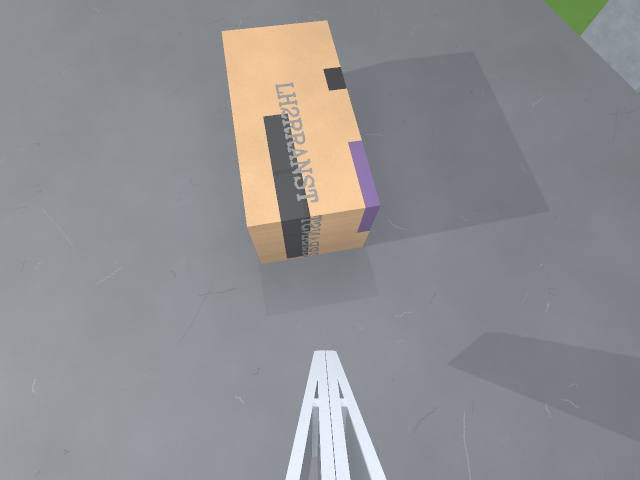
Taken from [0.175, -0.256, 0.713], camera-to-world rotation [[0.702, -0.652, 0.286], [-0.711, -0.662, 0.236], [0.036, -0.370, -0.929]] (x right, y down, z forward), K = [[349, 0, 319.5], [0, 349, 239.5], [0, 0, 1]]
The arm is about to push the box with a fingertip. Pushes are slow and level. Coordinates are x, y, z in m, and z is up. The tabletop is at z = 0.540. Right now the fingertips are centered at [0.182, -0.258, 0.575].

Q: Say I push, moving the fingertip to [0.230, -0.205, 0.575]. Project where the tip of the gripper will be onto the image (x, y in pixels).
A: [315, 197]

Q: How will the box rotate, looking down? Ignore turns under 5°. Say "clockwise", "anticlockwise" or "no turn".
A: no turn

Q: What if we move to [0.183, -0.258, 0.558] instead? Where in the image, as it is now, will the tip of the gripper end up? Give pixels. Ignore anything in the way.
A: [324, 366]

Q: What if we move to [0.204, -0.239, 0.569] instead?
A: [328, 295]

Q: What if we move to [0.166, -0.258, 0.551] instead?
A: [294, 398]

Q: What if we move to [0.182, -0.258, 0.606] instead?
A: [329, 363]

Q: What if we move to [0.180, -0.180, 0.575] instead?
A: [189, 233]

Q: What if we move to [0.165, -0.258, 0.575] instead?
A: [289, 404]

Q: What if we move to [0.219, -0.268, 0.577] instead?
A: [409, 316]
